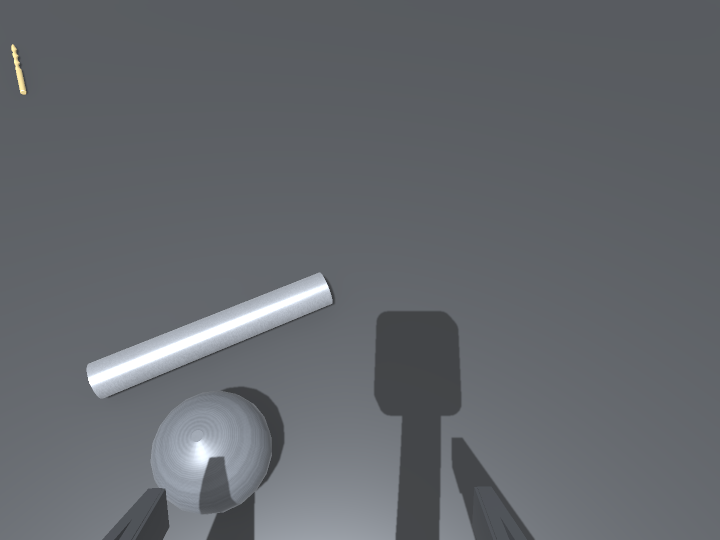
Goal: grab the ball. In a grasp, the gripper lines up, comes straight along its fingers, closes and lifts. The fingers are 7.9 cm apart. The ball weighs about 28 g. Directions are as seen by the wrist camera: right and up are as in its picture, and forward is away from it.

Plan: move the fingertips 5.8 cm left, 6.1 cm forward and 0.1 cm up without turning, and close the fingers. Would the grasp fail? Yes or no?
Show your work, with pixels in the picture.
Open fingertips: (79, 426) and (284, 425)
Their height above the table: 3.0 cm
Way in: clear.
The fingers overlap it by 2.2 cm from their tips.
Width at the pads: 4.2 cm
Once gripped, the pads press on it about 15° from head-on.
Weight: about 28 g
Center of mass: (213, 450)
The pads can hold that.
Answer: No
